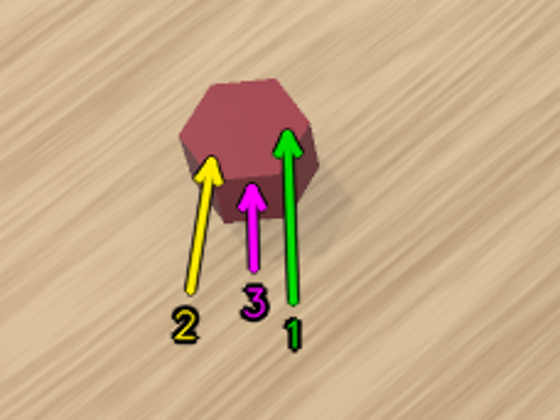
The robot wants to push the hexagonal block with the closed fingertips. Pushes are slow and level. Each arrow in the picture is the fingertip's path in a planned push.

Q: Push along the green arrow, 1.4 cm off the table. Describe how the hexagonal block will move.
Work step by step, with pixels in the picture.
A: The push goes from (293, 301) to (287, 134).
In the picture, it goes mostly up.
The center of mass is at (250, 151).
The push's line passes right of the center of mass.
Pushing up, right of the center of mass, turns it counterclockwise.
Answer: It slides, and turns counterclockwise by about 30° (seen from above).
